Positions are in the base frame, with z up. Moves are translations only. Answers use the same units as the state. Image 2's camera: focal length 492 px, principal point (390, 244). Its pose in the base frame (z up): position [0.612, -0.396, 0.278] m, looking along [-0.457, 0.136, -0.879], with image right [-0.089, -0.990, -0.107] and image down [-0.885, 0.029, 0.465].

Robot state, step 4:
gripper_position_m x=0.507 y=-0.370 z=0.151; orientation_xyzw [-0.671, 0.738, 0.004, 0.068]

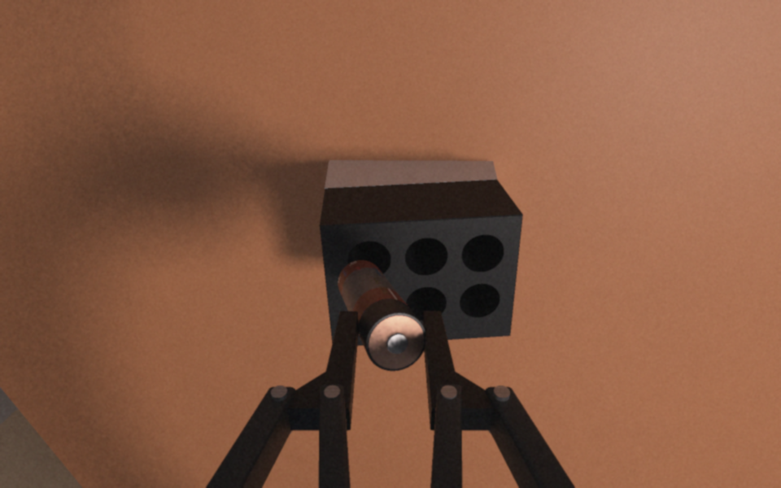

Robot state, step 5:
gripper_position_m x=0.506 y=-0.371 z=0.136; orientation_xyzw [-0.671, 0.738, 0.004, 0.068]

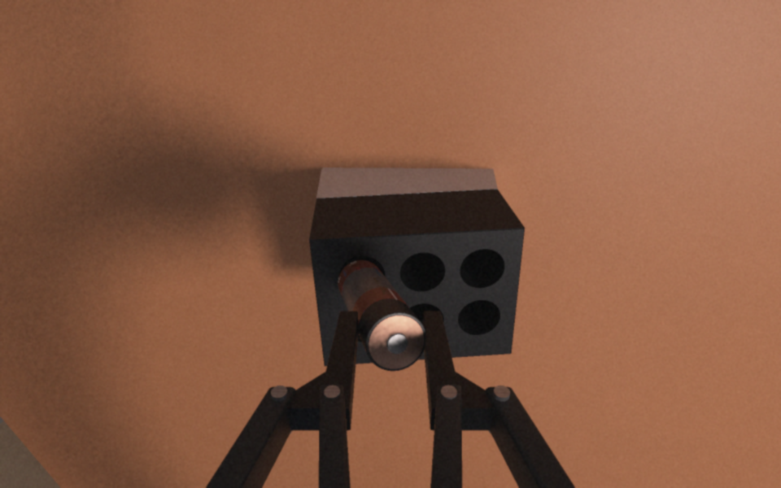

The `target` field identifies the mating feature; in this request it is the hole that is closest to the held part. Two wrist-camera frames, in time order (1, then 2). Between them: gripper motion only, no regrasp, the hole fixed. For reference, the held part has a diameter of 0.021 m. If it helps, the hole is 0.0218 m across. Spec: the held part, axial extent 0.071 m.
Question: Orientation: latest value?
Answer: [-0.671, 0.738, 0.004, 0.068]
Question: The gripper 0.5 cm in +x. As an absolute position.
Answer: x=0.511 y=-0.371 z=0.136
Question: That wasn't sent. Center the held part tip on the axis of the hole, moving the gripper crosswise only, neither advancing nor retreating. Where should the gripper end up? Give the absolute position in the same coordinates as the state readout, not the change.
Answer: x=0.507 y=-0.372 z=0.136
